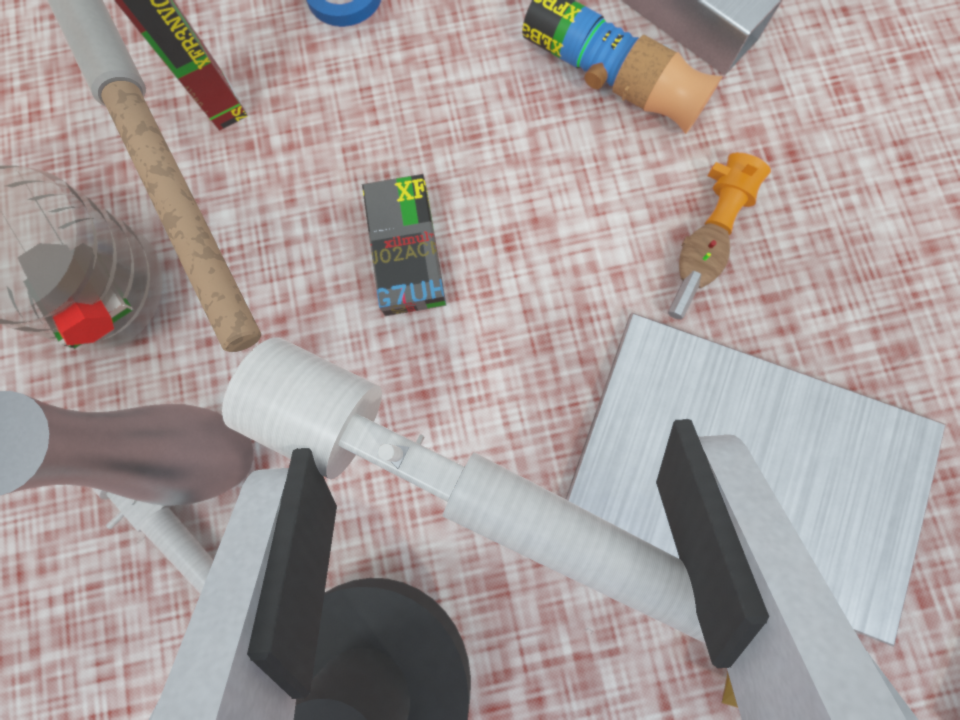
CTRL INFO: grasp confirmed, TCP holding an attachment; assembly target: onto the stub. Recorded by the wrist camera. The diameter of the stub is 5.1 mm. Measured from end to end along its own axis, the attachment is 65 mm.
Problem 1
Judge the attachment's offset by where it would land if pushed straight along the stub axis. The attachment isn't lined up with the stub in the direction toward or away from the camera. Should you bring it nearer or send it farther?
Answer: Nearer
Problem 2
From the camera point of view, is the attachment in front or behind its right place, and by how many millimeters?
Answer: Behind, 3.4 mm
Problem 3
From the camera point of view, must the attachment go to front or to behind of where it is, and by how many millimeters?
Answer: To front, 3.4 mm
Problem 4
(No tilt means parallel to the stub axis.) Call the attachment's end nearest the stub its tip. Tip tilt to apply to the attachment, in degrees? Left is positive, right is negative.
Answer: -33°
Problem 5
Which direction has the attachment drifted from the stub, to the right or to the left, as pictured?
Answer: It has drifted to the left.
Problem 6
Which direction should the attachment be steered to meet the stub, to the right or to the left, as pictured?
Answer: It should be steered to the right.
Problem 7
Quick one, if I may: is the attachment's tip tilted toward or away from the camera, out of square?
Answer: Away
